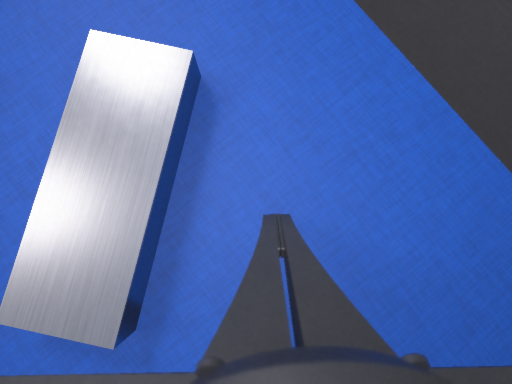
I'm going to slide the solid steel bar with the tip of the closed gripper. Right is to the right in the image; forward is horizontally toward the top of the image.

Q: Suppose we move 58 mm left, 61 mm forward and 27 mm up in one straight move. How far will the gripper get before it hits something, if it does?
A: All the way

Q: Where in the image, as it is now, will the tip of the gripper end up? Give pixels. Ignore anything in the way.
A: [112, 33]

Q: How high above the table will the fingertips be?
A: 42 mm

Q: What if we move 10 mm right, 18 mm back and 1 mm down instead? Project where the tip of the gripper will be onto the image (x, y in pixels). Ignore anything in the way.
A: [301, 263]

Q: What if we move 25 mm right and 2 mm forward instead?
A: [336, 213]

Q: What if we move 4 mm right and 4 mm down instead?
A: [285, 218]
